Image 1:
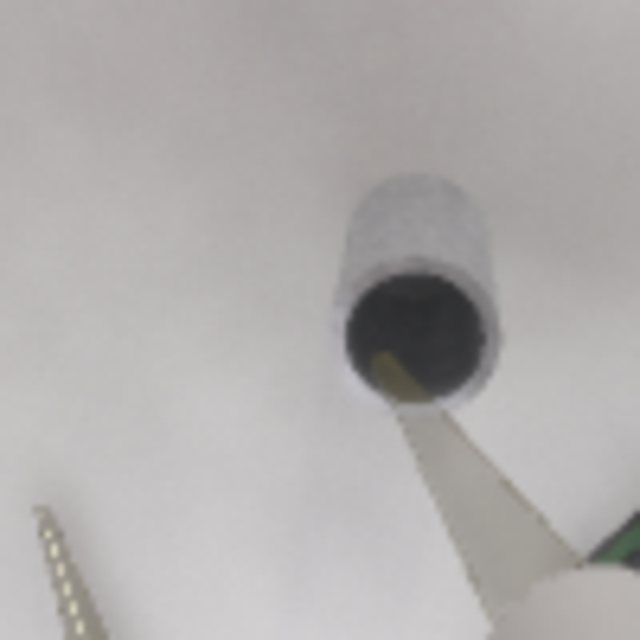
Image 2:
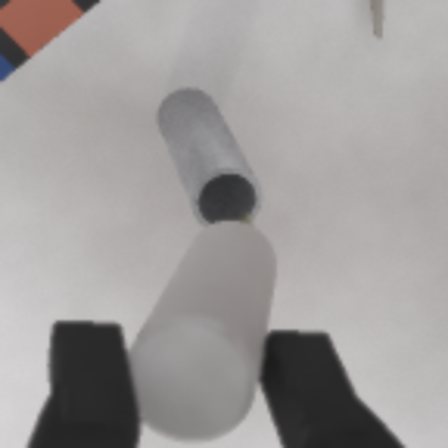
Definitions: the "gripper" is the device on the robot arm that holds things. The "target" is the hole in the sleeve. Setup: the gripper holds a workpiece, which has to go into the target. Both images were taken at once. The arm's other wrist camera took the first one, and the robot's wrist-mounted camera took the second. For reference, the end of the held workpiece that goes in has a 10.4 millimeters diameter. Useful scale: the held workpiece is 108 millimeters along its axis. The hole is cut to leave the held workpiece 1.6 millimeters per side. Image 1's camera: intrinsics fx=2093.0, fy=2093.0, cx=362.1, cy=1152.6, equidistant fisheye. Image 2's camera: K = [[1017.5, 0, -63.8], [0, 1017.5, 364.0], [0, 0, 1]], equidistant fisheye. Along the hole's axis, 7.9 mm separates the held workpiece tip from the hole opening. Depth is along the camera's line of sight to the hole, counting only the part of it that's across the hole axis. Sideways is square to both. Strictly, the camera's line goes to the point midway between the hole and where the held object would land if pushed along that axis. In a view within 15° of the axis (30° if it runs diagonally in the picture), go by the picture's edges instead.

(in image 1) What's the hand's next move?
Tilt the workpiece's tail end 20° left and 14° up in the image, pivoting on its tip. Shift the workpiece 3.1 mm right. Then guide it straight in.
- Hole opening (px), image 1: (415, 338)
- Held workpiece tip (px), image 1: (381, 361)
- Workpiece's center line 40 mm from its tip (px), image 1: (542, 601)
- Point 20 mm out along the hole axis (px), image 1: (413, 393)
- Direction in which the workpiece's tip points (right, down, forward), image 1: [-0.31, -0.75, 0.59]
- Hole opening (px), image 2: (227, 200)
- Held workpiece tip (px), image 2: (248, 217)
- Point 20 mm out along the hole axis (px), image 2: (247, 244)
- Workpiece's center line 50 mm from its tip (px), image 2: (229, 270)
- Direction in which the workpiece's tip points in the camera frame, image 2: [0.35, -0.32, 0.88]
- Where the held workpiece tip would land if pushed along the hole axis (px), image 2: (240, 200)
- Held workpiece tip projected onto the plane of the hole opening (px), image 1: (383, 341)
